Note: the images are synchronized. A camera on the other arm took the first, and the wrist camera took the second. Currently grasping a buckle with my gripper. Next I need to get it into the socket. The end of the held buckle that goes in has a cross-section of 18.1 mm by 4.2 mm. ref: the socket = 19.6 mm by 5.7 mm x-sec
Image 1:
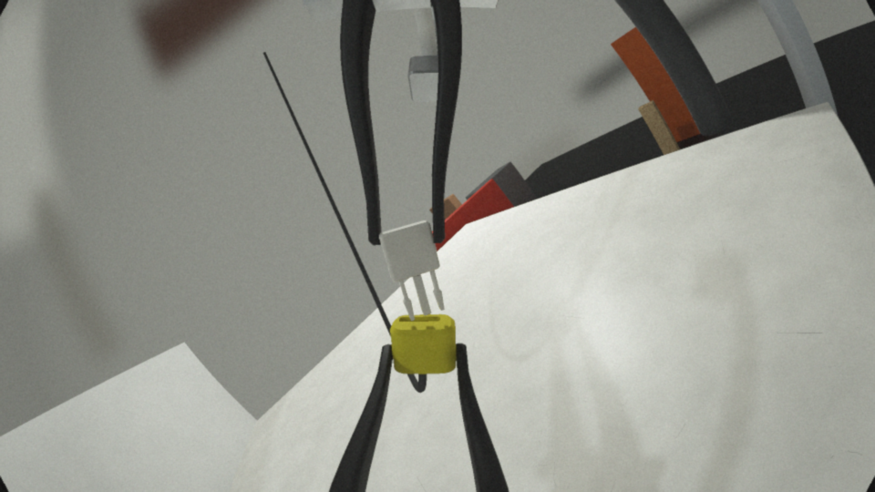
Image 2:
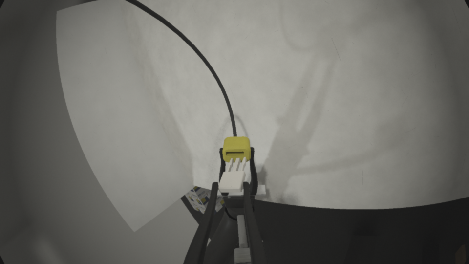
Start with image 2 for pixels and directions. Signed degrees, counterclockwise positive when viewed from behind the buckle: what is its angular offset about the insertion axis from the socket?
+15
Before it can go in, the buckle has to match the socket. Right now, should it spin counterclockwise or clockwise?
clockwise
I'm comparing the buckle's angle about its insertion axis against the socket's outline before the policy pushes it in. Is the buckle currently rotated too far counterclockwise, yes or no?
Yes.
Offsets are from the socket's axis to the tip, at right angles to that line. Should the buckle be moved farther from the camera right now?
No
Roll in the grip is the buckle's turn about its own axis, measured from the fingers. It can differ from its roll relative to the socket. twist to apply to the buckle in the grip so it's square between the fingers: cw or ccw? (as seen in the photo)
cw
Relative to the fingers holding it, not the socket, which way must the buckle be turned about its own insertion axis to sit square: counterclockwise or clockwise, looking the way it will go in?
Clockwise
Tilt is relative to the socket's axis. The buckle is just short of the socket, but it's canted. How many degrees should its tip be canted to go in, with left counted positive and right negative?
+11°
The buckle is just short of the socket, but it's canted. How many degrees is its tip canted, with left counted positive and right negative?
-11°
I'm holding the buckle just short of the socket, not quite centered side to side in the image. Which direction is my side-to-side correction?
Leftward.
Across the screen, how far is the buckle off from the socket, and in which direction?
4.1 mm to the right
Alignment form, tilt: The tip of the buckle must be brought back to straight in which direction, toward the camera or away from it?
The tip must be brought back 6° away from the camera.
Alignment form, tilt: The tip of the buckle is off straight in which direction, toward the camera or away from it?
The tip is off straight by 6° toward the camera.
